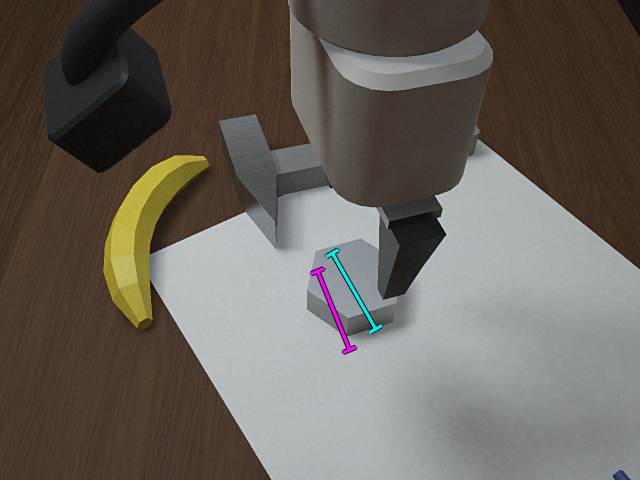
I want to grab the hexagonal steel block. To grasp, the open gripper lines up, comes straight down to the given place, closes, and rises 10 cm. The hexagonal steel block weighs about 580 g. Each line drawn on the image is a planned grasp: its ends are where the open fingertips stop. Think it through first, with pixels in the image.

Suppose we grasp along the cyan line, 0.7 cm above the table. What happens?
Open fingertips: (332, 253) and (375, 329)
Way in: clear.
The fingers overlap it by 1.6 cm from their tips.
Width at the pads: 6.0 cm
Once gripped, the pads press on it head-on.
Weight: about 580 g
Center of mass: (353, 286), 0.1 cm horizontally from the middle of where it's gripped
The pads can hold that.
Answer: It's held firmly, and lifts cleanly.
